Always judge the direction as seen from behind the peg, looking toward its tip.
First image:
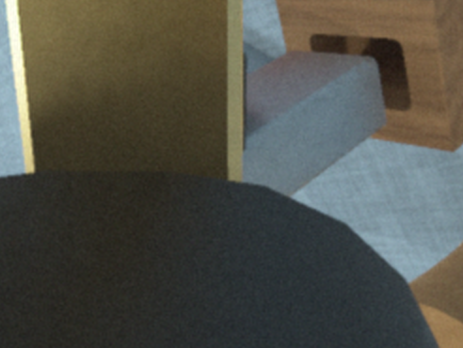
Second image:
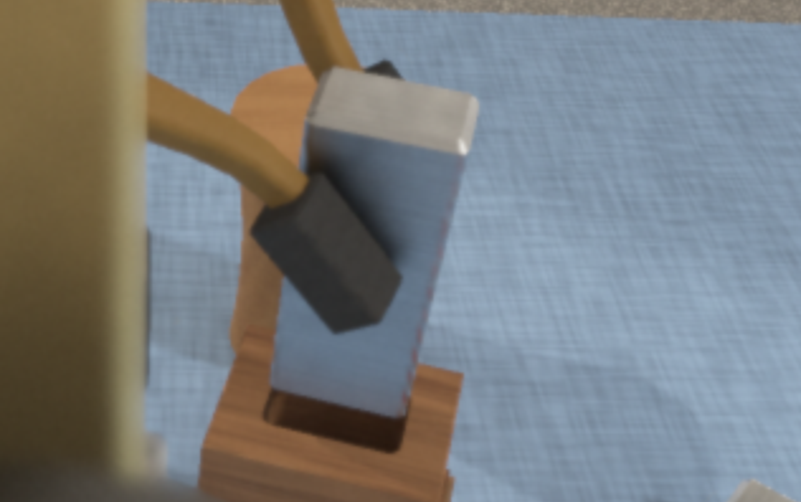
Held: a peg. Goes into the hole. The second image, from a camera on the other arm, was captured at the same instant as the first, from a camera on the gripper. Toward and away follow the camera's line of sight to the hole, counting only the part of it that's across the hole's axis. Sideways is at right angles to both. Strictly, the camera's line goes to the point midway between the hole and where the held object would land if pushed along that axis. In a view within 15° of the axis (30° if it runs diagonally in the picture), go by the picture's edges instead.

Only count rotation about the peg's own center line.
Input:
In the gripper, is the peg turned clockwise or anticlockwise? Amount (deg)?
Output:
10° anticlockwise
